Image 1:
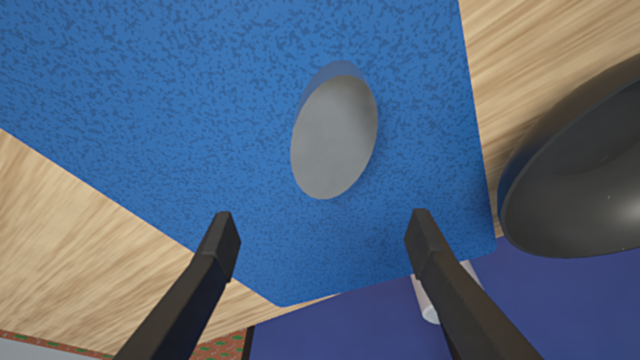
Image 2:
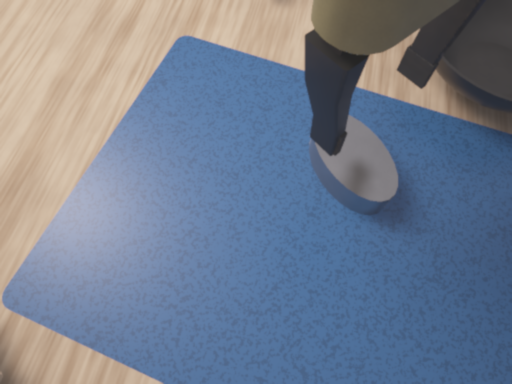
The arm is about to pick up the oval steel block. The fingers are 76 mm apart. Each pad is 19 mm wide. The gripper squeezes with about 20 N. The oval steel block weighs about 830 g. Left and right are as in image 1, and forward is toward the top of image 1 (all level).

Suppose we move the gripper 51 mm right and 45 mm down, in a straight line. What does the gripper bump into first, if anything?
Nothing

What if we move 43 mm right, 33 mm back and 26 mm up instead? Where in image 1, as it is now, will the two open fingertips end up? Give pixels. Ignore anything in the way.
[332, 319] and [501, 317]

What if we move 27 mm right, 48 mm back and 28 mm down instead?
[305, 239] and [420, 237]

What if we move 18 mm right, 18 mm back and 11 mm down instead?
[283, 232] and [428, 230]

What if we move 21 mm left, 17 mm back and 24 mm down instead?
[216, 214] and [351, 211]

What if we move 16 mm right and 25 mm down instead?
[278, 189] and [424, 187]

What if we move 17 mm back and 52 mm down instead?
[262, 181] and [379, 178]

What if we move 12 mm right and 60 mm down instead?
[280, 152] and [400, 150]
